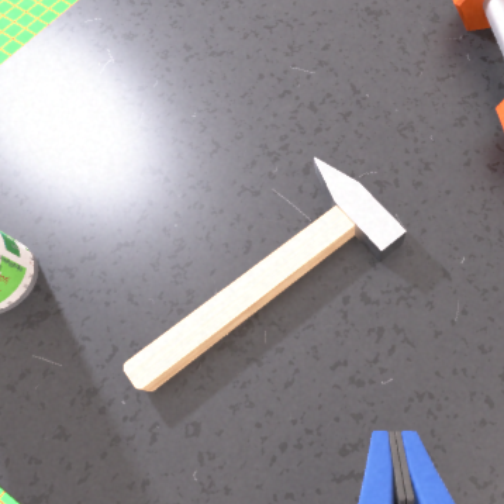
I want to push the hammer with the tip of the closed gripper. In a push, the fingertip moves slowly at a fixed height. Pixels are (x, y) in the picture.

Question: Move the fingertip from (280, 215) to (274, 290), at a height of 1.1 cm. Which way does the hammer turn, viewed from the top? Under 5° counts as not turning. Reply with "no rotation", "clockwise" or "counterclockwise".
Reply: counterclockwise
